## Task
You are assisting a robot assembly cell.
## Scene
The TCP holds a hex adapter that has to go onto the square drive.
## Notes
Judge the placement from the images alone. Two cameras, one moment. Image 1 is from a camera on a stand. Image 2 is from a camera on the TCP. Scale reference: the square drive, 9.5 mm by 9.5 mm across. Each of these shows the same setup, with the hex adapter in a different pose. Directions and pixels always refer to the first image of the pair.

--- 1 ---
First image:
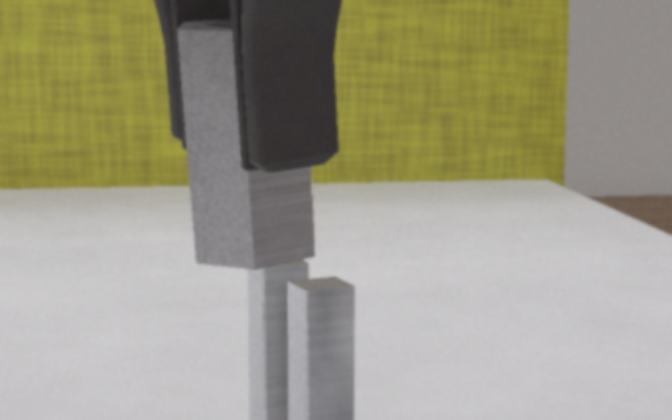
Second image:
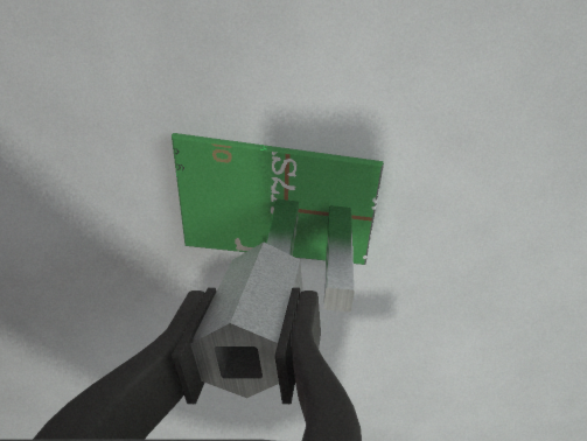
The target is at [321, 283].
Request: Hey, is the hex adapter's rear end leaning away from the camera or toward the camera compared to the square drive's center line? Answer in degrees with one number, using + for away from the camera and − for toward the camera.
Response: -4

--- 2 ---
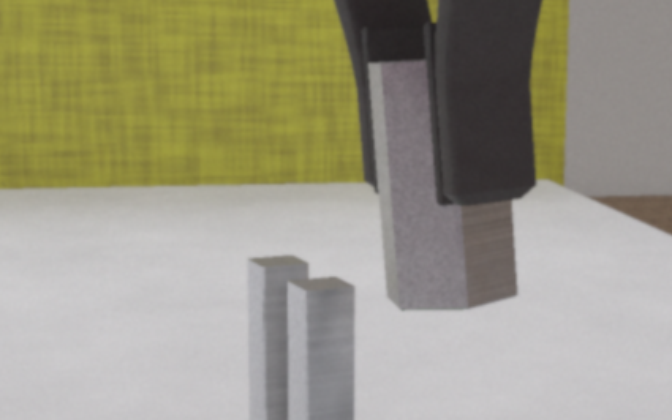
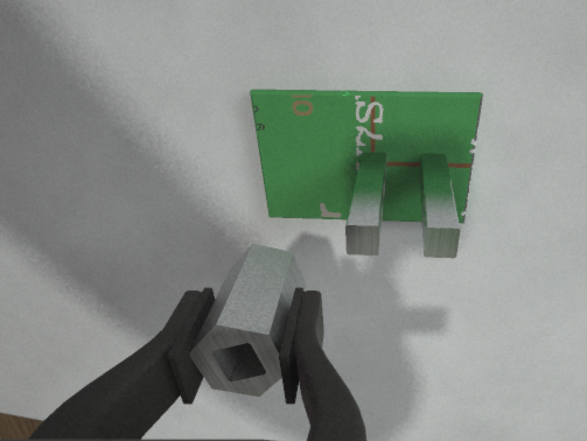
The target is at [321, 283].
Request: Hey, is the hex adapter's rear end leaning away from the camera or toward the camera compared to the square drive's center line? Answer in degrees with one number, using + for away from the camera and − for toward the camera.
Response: 2

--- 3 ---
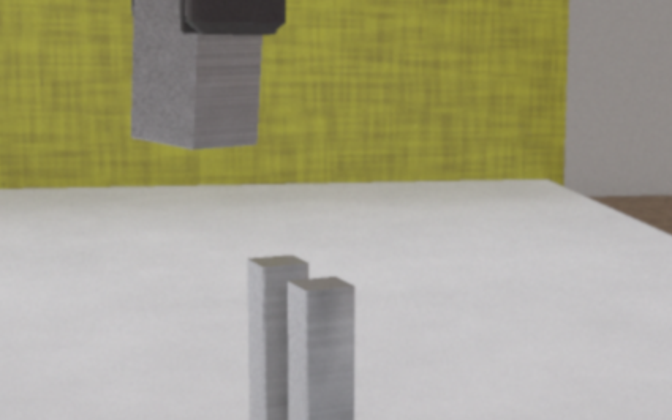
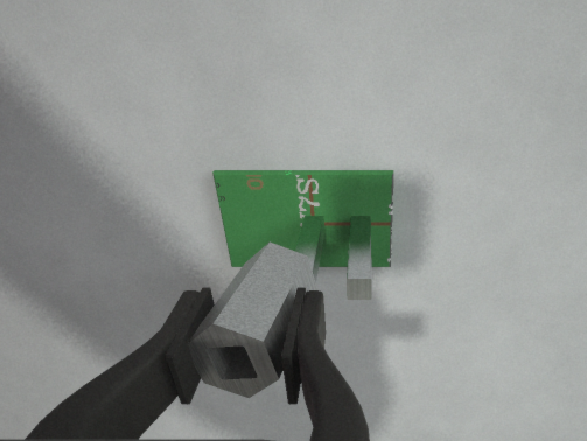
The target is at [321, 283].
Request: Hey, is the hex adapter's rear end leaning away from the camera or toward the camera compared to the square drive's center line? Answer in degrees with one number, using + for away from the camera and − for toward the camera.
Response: -8
